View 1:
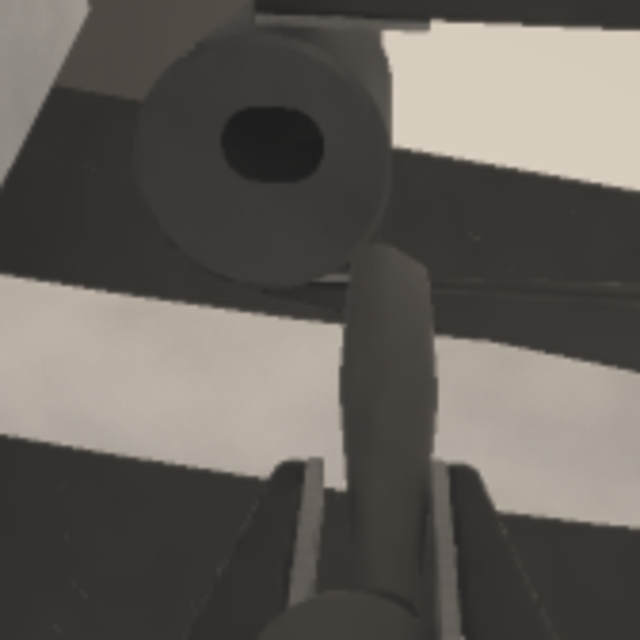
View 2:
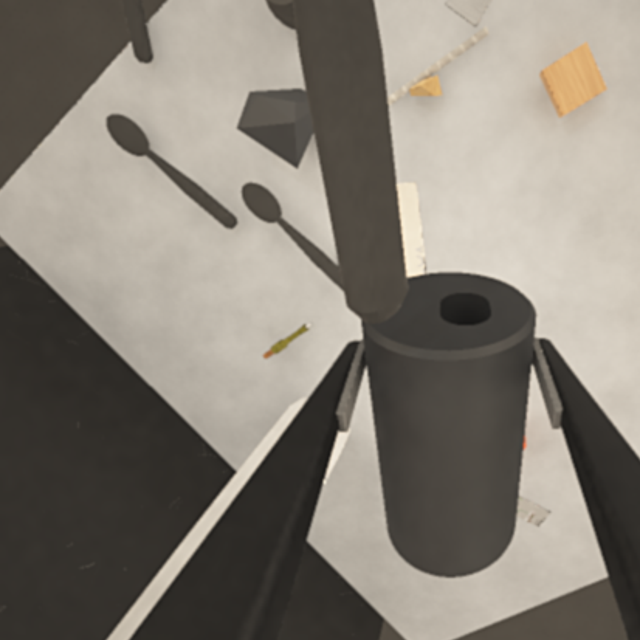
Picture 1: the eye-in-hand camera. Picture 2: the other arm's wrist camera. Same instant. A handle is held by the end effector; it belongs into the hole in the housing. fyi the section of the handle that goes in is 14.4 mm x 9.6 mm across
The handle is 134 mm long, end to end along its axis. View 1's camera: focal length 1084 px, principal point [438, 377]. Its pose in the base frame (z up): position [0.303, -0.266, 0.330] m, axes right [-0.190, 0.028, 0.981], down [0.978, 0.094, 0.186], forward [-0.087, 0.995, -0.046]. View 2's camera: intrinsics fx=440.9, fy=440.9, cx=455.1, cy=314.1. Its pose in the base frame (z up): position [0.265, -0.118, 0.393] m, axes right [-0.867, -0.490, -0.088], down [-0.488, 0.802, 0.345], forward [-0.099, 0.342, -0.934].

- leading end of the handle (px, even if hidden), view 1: [389, 267]
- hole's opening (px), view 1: [272, 145]
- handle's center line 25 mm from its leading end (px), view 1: [389, 326]
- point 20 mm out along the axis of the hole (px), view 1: [260, 172]
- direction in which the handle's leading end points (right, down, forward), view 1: [-0.04, -0.45, 0.89]
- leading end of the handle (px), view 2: [380, 313]
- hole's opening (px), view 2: [465, 308]
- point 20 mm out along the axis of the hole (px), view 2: [465, 234]
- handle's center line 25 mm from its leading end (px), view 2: [362, 192]
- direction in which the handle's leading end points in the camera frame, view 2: [0.04, 0.87, 0.49]
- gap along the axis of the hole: 10 mm
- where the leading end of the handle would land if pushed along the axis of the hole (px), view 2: [384, 355]
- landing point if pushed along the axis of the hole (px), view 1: [389, 249]

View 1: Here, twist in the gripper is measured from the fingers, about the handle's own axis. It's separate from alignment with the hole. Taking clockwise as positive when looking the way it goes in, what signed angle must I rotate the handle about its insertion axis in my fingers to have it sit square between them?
-30°

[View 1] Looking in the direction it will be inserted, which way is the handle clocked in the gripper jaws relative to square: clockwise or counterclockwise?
Clockwise

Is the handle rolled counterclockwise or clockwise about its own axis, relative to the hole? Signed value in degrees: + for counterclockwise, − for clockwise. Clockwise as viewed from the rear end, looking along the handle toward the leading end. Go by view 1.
-30

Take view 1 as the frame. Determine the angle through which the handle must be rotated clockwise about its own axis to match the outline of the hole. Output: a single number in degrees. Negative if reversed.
-30

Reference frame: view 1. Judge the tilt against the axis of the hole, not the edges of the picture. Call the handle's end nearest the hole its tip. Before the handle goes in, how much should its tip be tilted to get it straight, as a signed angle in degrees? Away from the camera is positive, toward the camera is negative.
+2°

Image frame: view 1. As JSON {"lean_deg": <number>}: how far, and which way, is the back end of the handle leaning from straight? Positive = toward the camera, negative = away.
{"lean_deg": -2}

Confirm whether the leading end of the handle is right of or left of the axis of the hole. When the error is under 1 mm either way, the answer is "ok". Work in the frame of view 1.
right

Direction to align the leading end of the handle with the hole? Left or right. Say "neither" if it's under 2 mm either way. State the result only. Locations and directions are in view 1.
left

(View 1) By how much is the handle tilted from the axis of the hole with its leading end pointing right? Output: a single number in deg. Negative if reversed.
0

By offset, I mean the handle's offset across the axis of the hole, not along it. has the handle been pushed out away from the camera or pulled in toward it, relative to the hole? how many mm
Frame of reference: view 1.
pushed out away from the camera, 14 mm
